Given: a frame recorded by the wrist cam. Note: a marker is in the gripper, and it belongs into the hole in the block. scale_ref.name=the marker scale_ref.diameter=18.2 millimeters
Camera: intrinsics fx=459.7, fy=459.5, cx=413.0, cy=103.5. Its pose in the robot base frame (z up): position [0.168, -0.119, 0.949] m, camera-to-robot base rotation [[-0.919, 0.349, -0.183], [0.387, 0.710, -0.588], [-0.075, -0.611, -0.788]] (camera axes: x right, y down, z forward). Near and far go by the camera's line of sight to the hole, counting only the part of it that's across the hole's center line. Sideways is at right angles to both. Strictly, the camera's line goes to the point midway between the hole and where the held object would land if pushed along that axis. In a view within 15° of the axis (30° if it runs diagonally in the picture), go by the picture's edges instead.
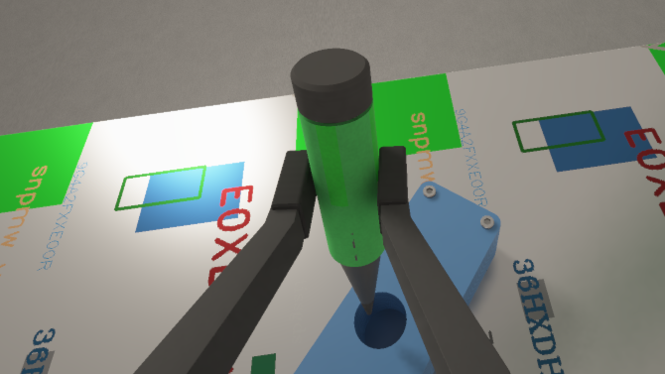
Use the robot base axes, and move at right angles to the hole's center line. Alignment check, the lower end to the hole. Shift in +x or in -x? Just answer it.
-x

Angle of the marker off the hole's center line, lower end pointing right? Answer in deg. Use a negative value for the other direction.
-11

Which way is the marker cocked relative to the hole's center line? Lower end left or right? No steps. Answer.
left

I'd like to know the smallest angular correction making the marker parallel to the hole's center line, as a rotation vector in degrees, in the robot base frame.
[-14, 9, 0]

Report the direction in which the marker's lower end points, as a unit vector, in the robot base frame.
[0.15, 0.24, -0.96]

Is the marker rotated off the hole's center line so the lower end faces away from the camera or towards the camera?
towards

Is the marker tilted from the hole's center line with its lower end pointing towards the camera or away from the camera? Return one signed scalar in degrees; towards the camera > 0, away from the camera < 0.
12
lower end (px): x=369, y=312
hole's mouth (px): x=380, y=319
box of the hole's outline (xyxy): [354, 292, 406, 348]
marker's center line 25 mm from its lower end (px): x=362, y=272
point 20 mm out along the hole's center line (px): x=372, y=305
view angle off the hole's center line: 15°
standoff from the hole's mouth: 11.3 mm
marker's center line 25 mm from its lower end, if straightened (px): x=357, y=292
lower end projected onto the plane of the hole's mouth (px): x=373, y=320
